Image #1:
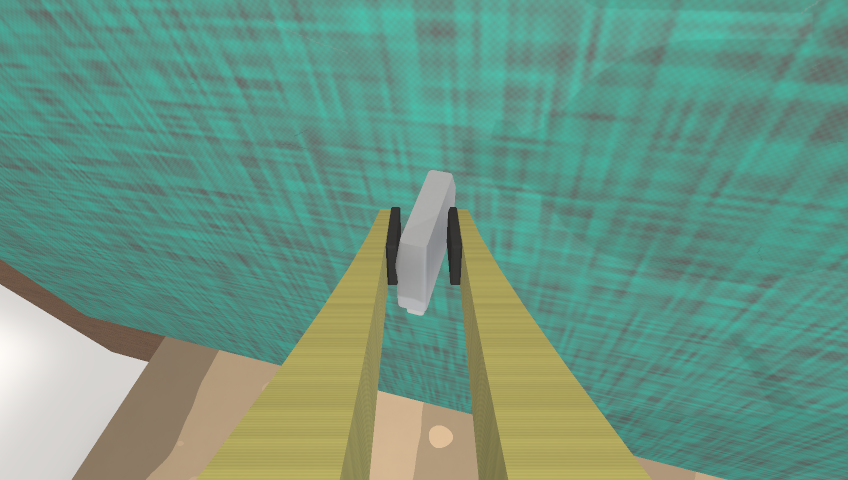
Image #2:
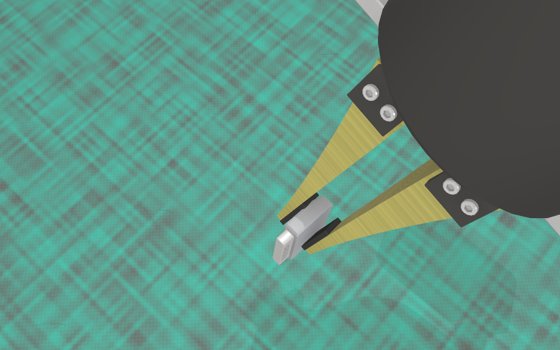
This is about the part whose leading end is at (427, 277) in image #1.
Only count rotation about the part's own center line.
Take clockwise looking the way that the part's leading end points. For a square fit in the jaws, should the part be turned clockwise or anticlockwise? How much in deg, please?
16° anticlockwise
